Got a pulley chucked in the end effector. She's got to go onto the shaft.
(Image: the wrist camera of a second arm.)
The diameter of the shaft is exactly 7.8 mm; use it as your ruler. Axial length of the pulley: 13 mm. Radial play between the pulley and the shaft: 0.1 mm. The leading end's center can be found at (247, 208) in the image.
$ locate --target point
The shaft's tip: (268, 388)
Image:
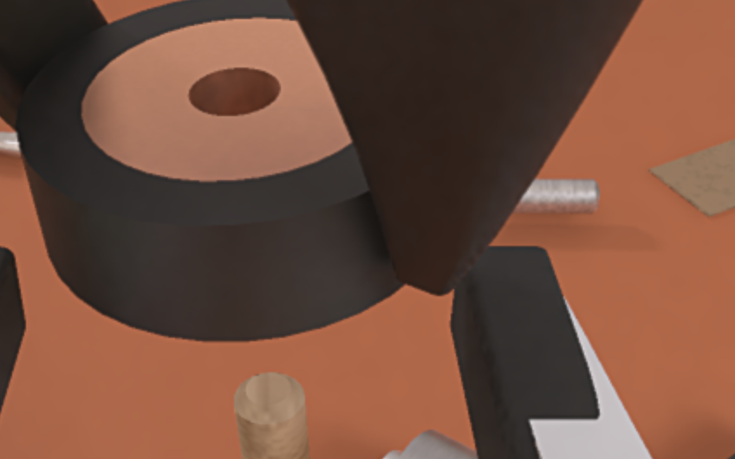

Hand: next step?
It's lined up and straight, so slide it straight on.
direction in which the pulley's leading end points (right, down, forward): [0.07, 0.75, 0.65]
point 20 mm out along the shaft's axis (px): (251, 245)
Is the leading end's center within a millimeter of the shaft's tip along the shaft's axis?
no
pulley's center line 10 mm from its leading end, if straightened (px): (237, 117)
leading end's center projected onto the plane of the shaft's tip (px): (268, 388)
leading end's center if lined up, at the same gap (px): (247, 208)
